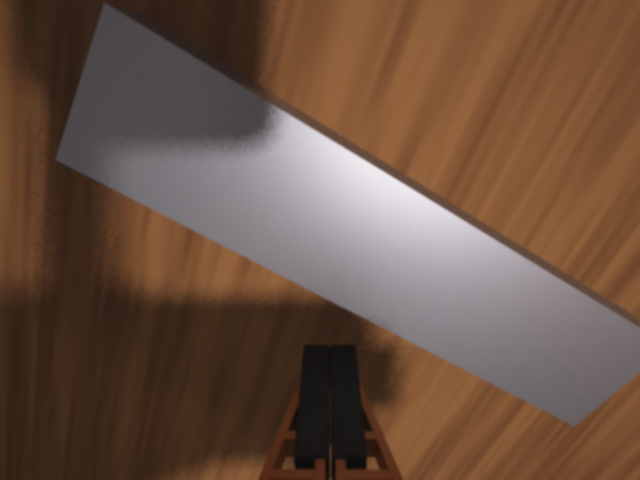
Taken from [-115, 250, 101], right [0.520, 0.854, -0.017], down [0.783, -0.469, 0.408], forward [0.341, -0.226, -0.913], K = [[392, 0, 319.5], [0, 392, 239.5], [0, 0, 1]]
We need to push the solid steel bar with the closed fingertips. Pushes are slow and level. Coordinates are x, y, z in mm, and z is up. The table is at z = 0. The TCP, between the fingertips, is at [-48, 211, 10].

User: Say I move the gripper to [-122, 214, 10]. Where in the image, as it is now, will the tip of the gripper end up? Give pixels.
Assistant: [176, 127]

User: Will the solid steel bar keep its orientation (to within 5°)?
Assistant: No

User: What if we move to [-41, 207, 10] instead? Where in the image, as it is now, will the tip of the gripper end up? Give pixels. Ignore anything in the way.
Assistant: [331, 375]
